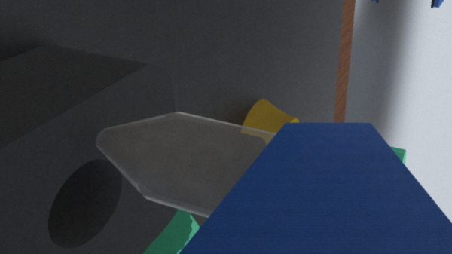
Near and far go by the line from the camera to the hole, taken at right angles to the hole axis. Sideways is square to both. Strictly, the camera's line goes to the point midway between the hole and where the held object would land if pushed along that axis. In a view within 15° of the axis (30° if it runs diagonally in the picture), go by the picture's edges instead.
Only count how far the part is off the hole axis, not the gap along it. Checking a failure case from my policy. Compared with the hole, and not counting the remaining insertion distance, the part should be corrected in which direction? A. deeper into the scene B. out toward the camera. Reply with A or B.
A

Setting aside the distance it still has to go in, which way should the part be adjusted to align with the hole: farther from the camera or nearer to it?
Farther

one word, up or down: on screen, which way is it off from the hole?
up

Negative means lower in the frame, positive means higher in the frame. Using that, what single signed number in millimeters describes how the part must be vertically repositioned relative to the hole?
-15 mm

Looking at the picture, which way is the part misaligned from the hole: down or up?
Up
